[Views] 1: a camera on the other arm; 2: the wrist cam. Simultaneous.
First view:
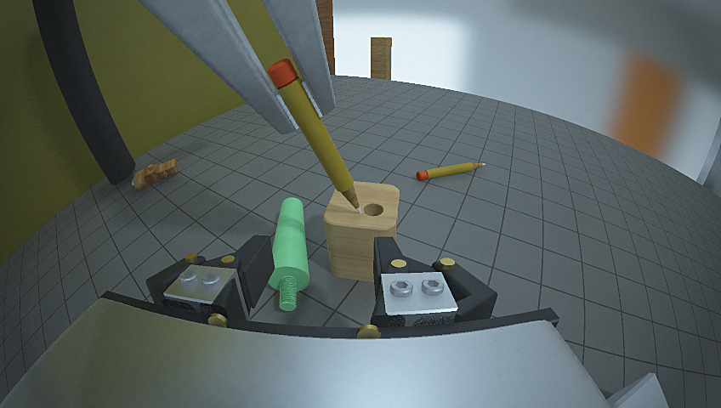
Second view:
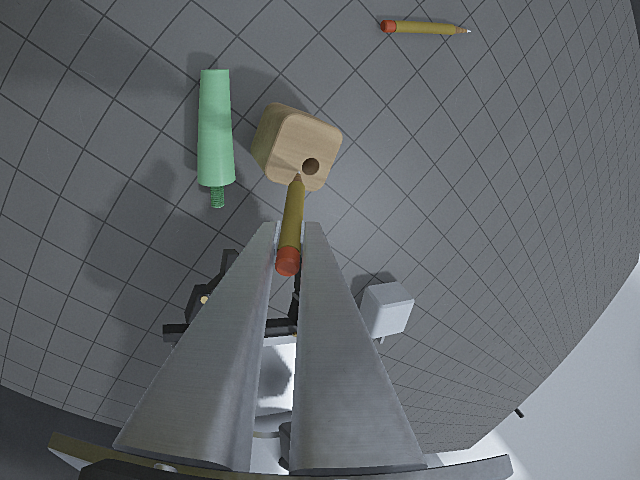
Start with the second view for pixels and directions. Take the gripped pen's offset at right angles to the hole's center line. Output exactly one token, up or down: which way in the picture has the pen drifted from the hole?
down
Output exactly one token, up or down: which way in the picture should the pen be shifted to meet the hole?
up
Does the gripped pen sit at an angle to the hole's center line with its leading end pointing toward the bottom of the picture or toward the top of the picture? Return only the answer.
Up
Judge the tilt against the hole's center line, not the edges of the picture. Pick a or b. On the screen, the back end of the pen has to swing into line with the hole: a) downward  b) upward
b
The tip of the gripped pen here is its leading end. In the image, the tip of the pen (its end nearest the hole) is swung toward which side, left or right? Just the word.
right
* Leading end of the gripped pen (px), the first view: (360, 213)
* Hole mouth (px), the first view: (373, 209)
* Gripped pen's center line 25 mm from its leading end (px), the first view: (343, 182)
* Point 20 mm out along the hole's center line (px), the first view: (373, 180)
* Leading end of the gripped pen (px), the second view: (298, 171)
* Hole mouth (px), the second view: (310, 166)
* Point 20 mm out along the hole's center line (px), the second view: (322, 177)
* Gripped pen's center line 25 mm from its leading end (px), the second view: (296, 190)
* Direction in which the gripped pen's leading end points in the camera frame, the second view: [0.00, -0.59, 0.81]
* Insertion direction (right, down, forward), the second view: [-0.36, -0.49, 0.79]
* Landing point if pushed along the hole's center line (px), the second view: (298, 171)
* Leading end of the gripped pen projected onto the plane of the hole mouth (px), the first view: (360, 213)
